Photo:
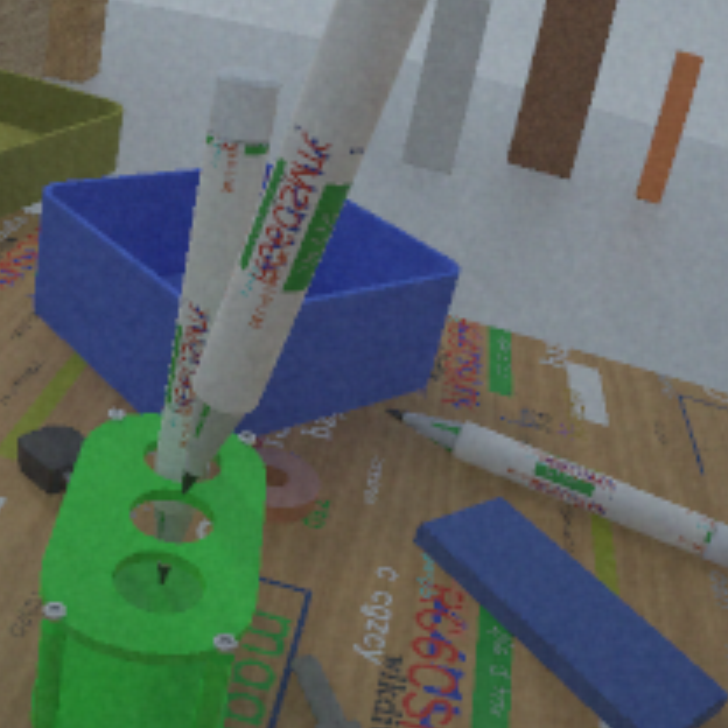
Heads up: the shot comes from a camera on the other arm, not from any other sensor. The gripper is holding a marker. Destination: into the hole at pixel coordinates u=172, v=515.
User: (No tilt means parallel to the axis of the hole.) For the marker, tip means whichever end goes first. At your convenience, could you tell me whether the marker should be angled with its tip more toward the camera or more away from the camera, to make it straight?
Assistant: Toward
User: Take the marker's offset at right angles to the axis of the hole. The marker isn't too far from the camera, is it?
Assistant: No, it isn't.
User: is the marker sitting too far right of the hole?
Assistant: yes
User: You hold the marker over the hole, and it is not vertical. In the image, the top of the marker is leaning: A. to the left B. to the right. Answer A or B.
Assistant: B
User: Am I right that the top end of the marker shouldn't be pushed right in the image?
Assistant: Yes
